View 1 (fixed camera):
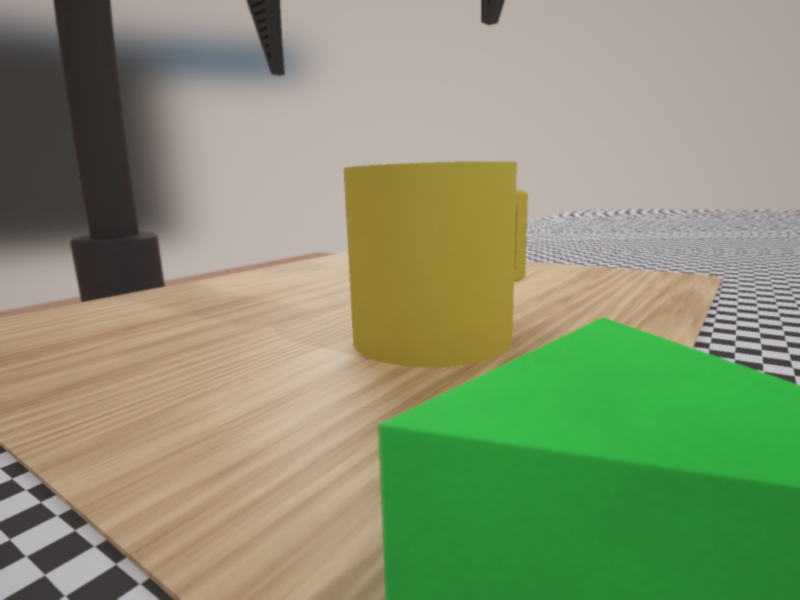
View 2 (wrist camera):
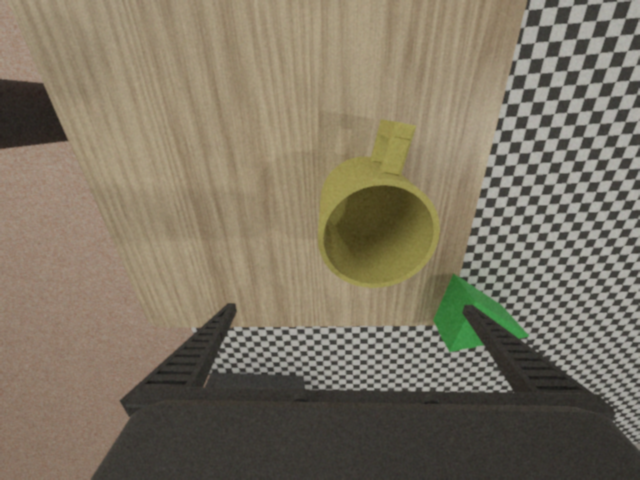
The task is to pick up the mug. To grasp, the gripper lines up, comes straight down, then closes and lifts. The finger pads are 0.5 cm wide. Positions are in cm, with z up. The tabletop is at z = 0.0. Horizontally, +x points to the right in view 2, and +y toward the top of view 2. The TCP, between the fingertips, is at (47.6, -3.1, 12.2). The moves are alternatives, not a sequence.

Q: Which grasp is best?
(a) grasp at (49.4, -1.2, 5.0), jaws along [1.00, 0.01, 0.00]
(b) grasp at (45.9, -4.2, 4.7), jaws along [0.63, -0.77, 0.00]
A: (a)

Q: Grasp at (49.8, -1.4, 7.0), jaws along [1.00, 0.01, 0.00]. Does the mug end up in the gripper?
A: Yes.

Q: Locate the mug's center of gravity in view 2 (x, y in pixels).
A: (369, 205)

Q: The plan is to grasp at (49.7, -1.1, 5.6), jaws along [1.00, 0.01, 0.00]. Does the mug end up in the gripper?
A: Yes.

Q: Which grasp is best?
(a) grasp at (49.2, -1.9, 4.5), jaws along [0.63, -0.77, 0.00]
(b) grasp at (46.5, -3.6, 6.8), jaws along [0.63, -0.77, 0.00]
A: (a)

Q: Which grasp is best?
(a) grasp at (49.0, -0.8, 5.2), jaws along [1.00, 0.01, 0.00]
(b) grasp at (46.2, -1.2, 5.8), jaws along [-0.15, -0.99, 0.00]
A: (a)

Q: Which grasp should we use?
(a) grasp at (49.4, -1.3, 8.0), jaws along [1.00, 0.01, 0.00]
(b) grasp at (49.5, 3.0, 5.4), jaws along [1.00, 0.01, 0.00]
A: (b)
